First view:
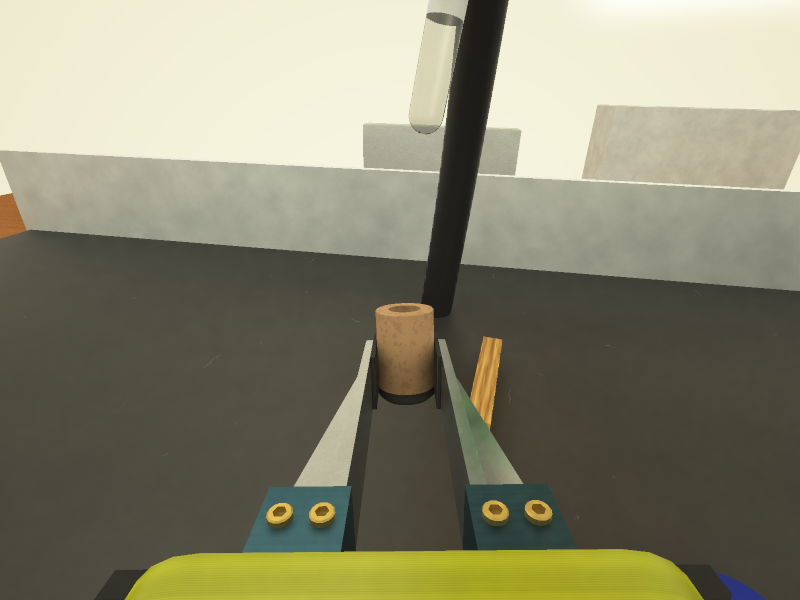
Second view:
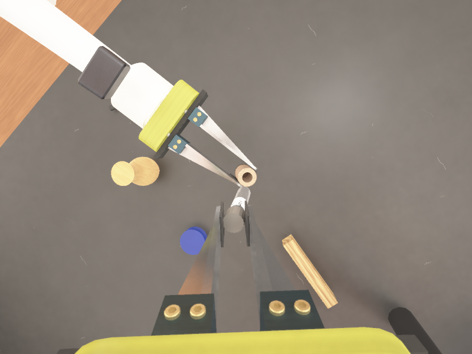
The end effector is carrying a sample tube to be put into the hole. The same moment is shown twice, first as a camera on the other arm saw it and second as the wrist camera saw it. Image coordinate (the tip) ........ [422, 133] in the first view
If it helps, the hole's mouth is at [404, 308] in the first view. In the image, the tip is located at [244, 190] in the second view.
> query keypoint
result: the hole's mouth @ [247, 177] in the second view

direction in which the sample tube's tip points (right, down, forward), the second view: [0.15, -0.26, 0.95]
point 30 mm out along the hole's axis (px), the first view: [402, 231]
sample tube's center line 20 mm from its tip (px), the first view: [435, 67]
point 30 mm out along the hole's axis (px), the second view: [251, 182]
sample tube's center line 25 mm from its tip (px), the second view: [241, 200]
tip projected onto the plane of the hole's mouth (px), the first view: [426, 313]
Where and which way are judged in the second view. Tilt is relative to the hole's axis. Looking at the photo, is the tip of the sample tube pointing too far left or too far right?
It's pointing too far right.
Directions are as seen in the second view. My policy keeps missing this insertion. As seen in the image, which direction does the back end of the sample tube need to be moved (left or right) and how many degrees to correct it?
Right, 15.1 degrees
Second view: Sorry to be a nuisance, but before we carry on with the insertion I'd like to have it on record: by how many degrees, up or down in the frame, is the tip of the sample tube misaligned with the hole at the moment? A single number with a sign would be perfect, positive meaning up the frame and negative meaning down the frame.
+4.1°
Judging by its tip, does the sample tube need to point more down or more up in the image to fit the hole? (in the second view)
down
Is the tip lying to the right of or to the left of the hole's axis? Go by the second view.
left
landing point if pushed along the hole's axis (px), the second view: [236, 177]
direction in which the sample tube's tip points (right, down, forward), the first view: [-0.19, 0.92, 0.35]
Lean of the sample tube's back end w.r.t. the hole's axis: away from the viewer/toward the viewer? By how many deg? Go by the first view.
9.3° toward
